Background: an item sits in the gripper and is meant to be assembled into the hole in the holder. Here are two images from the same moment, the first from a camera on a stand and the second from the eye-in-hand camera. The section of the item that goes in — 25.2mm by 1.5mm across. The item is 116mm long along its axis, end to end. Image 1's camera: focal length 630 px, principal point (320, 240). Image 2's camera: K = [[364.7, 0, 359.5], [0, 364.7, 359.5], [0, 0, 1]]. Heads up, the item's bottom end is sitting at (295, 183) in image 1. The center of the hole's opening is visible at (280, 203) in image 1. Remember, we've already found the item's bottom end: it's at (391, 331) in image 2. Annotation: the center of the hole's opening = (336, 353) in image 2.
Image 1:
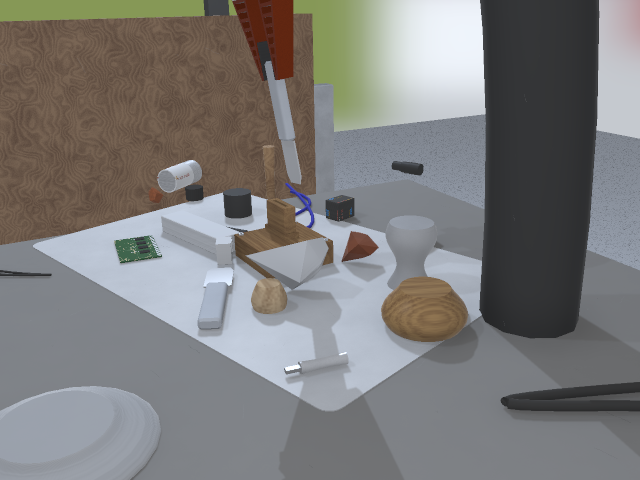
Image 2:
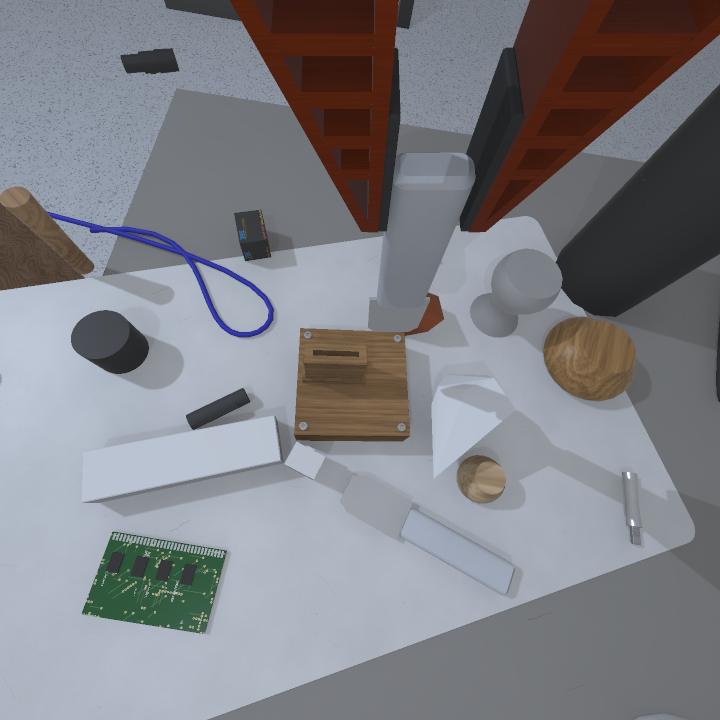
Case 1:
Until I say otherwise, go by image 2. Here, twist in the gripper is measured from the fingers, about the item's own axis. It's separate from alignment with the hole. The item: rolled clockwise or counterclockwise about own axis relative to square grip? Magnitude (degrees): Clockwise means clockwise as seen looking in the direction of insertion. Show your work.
Across its lower end, its midline runs from (374, 331) to (408, 331)
Square in the fingers, that would run from (374, 331) to (408, 331)
So it's rolled about 0°
Answer: 0°
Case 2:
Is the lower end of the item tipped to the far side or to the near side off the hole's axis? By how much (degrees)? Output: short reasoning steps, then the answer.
Lower end at (391, 331)
50 mm back along its center line: (401, 290)
If it were straight, that would be at (414, 278)
The difference has a component of 14.7 px to the near side
At about 2.1 px/mm, that's 14.7 / 2.1 = 7.0 mm
Its top leans asin(7.0 / 50) = 8° that way, so its lower end points to the far side
Answer: 8° to the far side
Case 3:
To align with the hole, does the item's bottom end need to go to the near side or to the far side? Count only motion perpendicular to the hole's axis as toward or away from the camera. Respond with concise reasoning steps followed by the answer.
Image 2: lower end at (391, 331), hole at (336, 353)
Image 1: lower end at (295, 183), hole at (280, 203)
Let g be the gap along the axis, d the offset away from image 2's camera, and s the offset to the right in image 2
s ≈ 26.3 mm
In image 2 it looks 15.2 mm out along the axis: 0.38 g + 0.91 d - 0.15 s = 15.2
In image 1 it looks 18.7 mm out along the axis: 0.96 g + 0.07 d - 0.29 s = 18.7
Solving: g = 26.7 mm, d = 9.9 mm
Answer: near side
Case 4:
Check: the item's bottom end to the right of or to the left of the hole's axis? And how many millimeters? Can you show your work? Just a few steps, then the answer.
Lower end at (391, 331), hole at (336, 353)
Gap along the axis ≈ 26.8 mm
Pushed straight in, it lands at (383, 350)
Its miss has a component of 44.4 px right
Scale that way ≈ 1.68 px/mm
Offset = 44.4 / 1.68 = 26.4 mm
Answer: 26.4 mm right
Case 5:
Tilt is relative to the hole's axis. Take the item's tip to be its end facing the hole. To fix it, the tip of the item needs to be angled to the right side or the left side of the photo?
It needs to be angled to the left side.
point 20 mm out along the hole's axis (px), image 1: (279, 184)
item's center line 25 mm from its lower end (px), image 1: (291, 157)
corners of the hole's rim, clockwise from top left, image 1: (272, 200), (275, 199), (288, 206), (285, 206)
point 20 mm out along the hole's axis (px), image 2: (337, 339)
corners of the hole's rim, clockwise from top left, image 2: (313, 349), (359, 351), (359, 356), (312, 355)
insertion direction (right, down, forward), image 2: [-0.11, 0.36, 0.93]
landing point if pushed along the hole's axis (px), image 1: (296, 209)
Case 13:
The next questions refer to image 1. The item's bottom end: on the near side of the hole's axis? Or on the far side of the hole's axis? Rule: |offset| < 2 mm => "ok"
near side
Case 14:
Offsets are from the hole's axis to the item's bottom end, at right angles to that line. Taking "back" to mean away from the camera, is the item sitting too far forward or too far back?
too far forward
